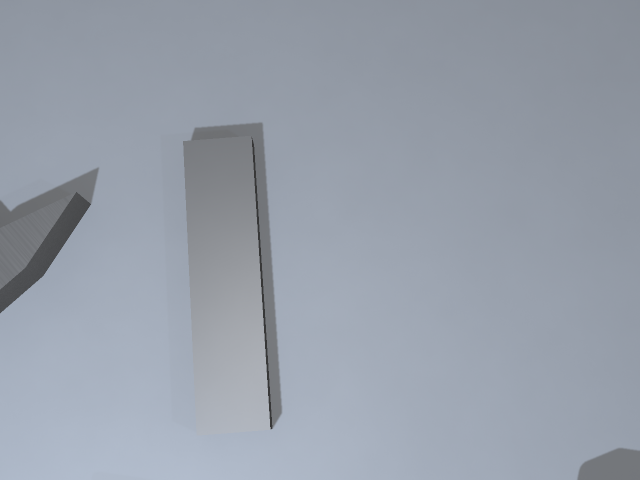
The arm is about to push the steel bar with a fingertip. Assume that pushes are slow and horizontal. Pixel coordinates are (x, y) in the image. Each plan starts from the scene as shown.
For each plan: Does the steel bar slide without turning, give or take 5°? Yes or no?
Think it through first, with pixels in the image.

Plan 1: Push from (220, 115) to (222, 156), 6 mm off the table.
Center of mass: (226, 282)
Looking along the push, its line passes 1 mm left of the center of mass.
That leaves almost no lever to turn it.
Answer: Yes

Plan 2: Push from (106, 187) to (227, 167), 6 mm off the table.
Center of mass: (226, 282)
Looking along the push, its line passes 70 mm left of the center of mass.
Pushing on the left turns it clockwise.
Answer: No

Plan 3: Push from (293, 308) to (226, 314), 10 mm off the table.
Center of mass: (226, 282)
Looking along the push, its line passes 19 mm left of the center of mass.
Pushing on the left turns it clockwise.
Answer: No

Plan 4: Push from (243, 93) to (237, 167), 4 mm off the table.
Center of mass: (226, 282)
The line of the push goes through the center of mass.
That leaves almost no lever to turn it.
Answer: Yes
